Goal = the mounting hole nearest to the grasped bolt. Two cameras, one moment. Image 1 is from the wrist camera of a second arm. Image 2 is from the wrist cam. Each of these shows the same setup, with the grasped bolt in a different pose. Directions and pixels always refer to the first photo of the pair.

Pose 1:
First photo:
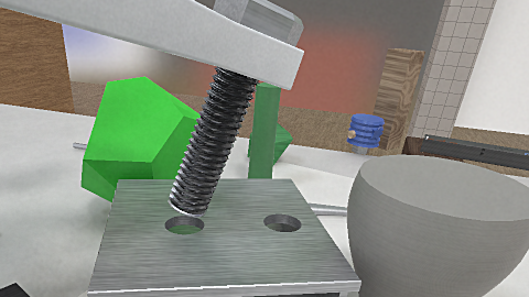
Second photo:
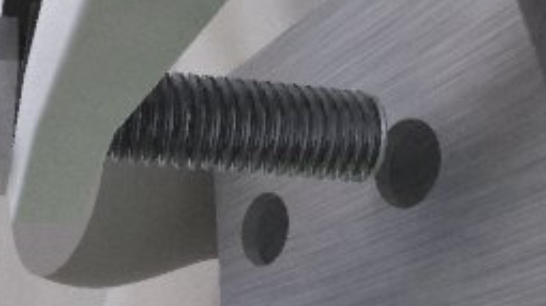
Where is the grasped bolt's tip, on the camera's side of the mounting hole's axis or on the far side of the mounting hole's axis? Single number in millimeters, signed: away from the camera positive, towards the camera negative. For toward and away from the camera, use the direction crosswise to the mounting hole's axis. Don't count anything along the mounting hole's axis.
-3.1
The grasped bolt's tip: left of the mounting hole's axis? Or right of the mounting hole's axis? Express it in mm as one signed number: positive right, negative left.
0.8
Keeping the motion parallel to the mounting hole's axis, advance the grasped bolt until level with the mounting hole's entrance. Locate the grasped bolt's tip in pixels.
(186, 228)
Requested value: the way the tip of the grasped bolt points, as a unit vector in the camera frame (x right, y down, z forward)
[-0.38, 0.80, 0.46]

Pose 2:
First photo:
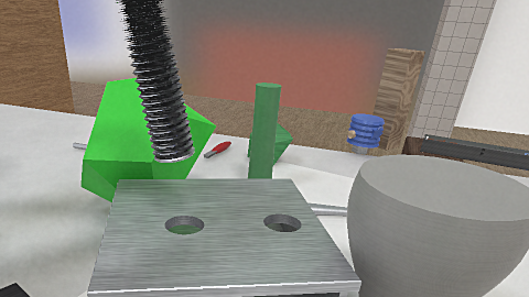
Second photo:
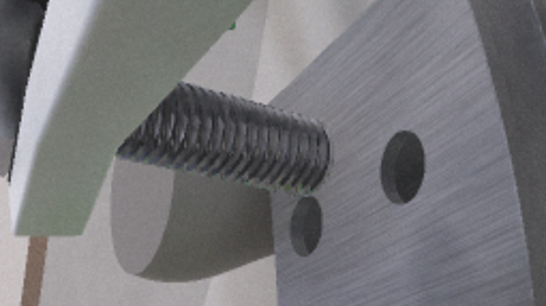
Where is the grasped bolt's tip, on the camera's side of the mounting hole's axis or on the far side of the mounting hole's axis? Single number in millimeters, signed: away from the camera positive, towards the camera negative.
2.8
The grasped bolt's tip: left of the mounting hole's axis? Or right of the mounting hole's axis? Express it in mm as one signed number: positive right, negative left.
-3.4
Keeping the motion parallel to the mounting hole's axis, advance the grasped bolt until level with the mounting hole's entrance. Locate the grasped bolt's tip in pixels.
(176, 221)
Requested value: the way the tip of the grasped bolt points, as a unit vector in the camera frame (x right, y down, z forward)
[0.14, 0.84, 0.53]

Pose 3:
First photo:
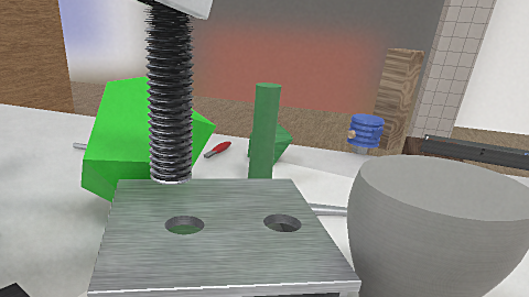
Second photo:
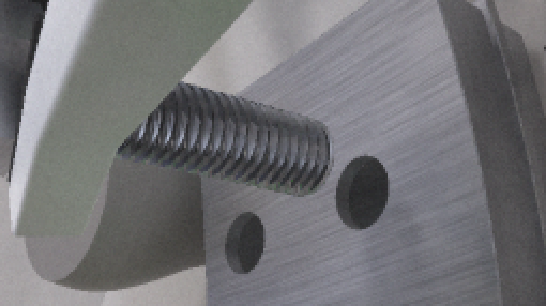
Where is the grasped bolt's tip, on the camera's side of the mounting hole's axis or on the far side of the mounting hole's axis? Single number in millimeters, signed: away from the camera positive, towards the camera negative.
-1.9
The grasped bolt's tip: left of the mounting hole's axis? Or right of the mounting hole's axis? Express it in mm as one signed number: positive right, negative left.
-4.9
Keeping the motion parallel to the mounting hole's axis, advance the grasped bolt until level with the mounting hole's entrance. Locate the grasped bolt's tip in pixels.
(172, 227)
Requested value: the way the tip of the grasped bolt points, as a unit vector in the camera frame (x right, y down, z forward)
[-0.07, 0.85, 0.52]

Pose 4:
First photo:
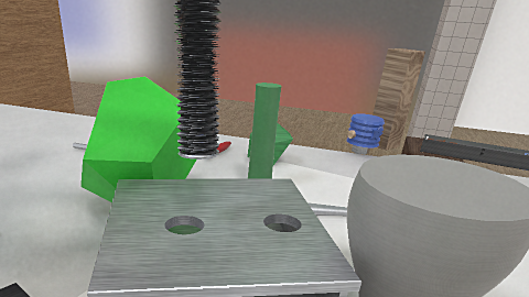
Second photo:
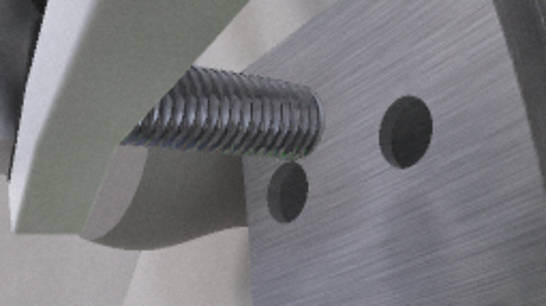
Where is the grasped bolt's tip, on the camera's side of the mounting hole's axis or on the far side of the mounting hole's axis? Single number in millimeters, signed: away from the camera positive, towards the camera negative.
2.3
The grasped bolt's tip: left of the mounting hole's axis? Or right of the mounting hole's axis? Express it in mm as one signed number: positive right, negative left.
5.5
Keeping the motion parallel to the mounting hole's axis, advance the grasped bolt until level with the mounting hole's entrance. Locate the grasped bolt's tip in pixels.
(198, 222)
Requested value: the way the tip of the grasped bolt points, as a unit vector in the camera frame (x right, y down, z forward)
[-0.02, 0.91, 0.41]
